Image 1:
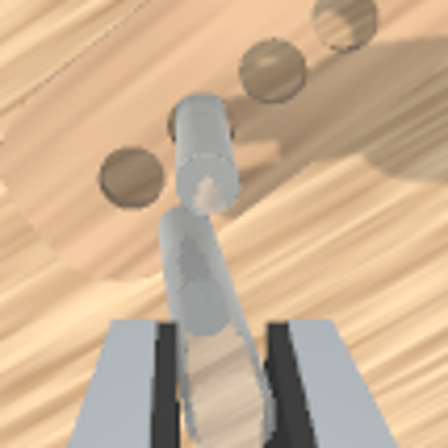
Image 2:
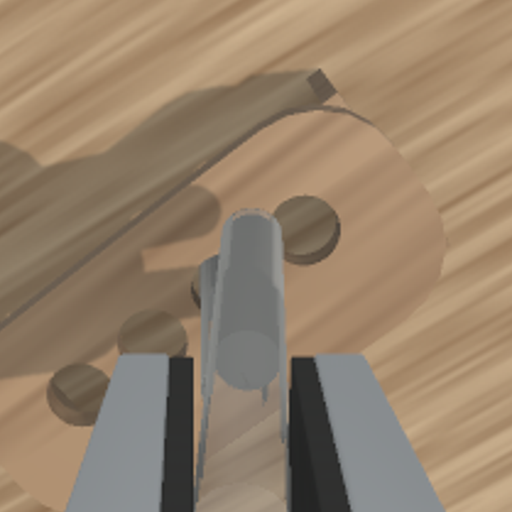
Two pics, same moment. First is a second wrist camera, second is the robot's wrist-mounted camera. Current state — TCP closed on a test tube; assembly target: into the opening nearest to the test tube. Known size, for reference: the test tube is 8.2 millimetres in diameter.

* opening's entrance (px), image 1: (131, 178)
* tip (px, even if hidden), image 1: (184, 229)
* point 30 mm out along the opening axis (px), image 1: (121, 233)
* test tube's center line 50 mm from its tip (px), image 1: (212, 341)
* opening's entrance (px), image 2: (304, 230)
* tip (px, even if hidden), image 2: (251, 234)
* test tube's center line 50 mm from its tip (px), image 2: (245, 412)
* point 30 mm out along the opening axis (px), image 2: (325, 297)
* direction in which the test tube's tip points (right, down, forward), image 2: [0.07, -0.43, 0.90]
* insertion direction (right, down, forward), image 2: [0.02, -0.37, 0.93]
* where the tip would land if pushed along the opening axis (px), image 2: (246, 204)
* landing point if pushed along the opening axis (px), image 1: (184, 201)

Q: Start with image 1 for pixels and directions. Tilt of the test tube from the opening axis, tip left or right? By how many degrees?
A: left, 3 deg

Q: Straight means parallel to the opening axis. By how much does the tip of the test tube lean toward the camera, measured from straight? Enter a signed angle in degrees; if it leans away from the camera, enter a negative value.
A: -4°

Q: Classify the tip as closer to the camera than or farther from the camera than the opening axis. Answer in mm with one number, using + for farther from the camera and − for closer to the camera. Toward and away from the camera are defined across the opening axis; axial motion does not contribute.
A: +3.2

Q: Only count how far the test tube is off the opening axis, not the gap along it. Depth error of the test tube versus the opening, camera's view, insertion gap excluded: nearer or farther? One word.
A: farther

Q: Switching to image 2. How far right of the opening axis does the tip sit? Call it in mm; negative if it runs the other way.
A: -7.4

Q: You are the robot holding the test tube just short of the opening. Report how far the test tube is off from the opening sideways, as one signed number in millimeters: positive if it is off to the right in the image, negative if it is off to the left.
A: -7.4 mm
